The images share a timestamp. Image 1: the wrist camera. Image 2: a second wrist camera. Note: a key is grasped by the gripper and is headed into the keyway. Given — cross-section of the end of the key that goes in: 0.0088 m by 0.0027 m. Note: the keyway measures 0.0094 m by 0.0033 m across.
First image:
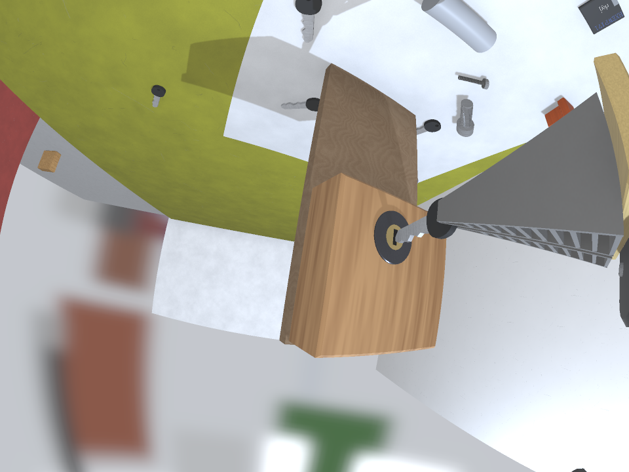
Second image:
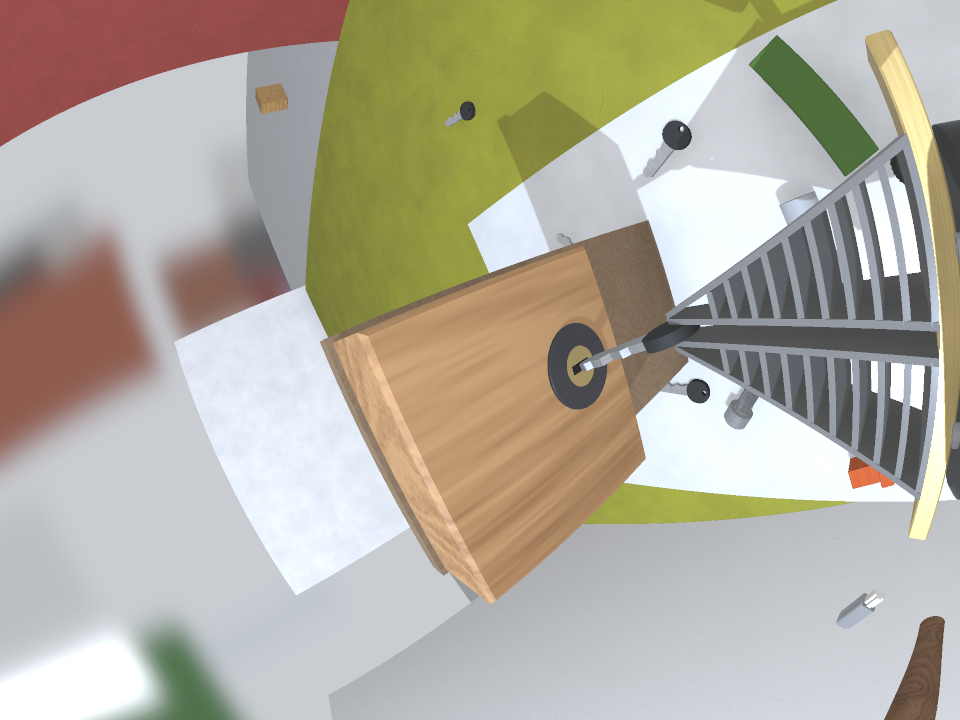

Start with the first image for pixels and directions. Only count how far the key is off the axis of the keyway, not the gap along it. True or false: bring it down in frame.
False
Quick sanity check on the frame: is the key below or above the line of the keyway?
Below
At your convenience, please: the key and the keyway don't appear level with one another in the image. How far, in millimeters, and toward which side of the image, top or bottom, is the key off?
Toward the bottom, 1.4 mm
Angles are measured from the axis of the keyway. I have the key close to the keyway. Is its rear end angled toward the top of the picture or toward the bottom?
Top
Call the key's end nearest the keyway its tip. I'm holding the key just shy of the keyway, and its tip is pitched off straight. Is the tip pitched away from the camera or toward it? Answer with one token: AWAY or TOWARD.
AWAY
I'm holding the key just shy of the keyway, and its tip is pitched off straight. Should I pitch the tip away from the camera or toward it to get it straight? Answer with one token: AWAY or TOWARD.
TOWARD
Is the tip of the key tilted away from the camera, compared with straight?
Yes
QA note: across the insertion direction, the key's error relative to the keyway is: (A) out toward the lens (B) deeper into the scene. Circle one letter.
A
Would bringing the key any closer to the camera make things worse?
Yes
